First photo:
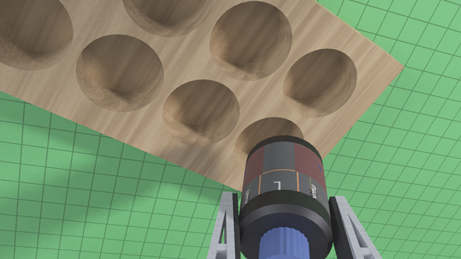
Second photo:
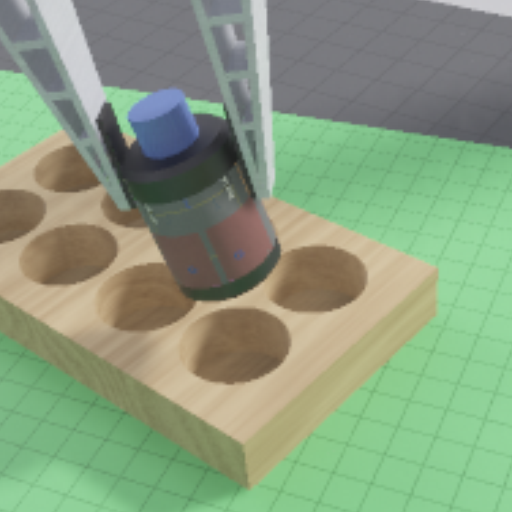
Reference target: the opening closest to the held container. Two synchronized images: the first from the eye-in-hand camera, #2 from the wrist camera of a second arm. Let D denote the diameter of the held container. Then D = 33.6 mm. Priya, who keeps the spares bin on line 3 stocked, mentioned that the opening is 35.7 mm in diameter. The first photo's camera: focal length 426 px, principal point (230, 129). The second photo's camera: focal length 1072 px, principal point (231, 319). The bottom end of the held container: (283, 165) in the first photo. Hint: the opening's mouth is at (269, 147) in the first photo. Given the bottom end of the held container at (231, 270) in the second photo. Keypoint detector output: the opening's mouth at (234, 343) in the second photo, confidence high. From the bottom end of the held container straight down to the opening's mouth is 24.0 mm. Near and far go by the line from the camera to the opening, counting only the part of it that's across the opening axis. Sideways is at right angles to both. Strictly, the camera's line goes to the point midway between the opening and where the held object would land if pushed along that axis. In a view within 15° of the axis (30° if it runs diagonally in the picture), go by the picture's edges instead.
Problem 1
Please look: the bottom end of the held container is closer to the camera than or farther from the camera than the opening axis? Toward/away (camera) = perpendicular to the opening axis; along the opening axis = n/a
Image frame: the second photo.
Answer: Farther
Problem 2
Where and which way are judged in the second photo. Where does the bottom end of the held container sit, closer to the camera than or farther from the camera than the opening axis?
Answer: Farther
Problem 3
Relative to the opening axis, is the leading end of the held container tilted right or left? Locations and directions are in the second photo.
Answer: Right
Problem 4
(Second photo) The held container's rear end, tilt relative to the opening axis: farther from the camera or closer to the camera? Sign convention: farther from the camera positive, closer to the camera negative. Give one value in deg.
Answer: 5
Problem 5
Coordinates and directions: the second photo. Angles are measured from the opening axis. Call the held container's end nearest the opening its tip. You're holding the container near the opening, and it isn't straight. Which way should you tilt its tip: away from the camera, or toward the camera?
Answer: away
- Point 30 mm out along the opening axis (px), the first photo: (285, 186)
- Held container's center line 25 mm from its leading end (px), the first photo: (284, 202)
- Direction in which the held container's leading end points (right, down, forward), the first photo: [0.11, -0.51, 0.85]
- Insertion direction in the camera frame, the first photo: [-0.16, -0.54, 0.83]
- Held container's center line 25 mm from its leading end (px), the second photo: (201, 204)
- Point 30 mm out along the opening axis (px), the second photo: (224, 270)
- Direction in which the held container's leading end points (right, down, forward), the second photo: [0.35, 0.74, 0.57]
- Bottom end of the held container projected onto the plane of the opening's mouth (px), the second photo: (238, 328)
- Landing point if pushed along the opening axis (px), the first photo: (270, 135)
